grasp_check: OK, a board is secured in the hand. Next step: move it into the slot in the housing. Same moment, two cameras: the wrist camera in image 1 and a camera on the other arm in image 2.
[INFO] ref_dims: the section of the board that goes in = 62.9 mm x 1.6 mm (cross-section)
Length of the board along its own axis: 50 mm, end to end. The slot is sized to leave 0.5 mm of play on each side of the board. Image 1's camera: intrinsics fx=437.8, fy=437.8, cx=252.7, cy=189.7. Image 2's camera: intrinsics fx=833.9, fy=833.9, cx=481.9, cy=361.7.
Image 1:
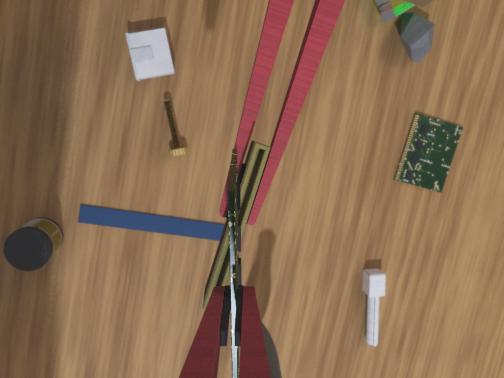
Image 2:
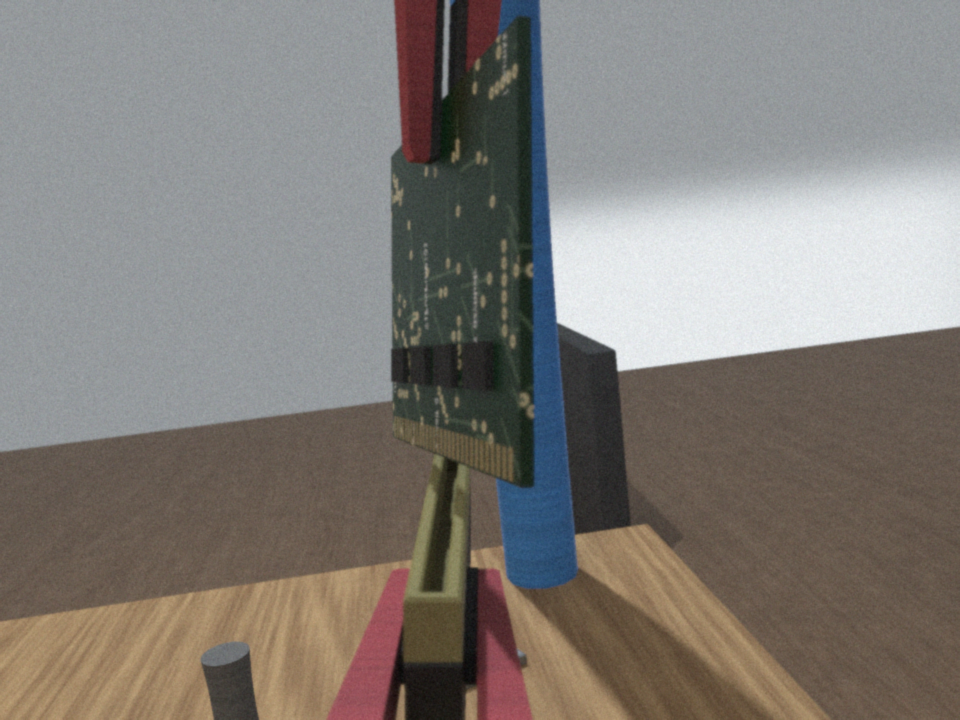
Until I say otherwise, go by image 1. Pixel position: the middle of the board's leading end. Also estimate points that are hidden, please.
[236, 233]

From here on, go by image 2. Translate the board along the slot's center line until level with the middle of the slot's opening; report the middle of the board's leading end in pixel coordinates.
[446, 494]

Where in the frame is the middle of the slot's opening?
[446, 495]

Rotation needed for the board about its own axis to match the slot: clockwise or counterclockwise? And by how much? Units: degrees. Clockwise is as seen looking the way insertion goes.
18 degrees clockwise

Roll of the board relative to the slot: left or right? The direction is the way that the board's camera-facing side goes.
right

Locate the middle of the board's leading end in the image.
[446, 456]

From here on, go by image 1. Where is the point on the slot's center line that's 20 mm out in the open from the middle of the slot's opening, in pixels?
[237, 243]

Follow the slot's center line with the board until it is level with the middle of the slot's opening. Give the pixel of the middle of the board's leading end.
[235, 229]

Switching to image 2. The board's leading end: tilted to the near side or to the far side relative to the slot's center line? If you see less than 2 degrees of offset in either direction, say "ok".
near side

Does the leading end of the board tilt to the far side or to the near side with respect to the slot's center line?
near side

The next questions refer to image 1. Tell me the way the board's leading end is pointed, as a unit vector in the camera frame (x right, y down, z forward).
[-0.02, -0.29, 0.96]

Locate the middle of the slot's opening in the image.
[235, 229]

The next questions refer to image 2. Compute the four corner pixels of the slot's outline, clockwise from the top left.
[446, 439], [460, 439], [445, 590], [421, 590]

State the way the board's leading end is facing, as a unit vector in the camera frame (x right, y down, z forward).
[0.01, 1.00, 0.00]

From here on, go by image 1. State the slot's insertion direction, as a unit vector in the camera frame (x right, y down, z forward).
[-0.07, -0.14, 0.99]

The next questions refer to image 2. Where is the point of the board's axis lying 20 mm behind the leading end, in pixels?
[444, 315]

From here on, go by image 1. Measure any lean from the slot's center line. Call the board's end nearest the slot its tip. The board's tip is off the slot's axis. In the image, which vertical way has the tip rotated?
Up
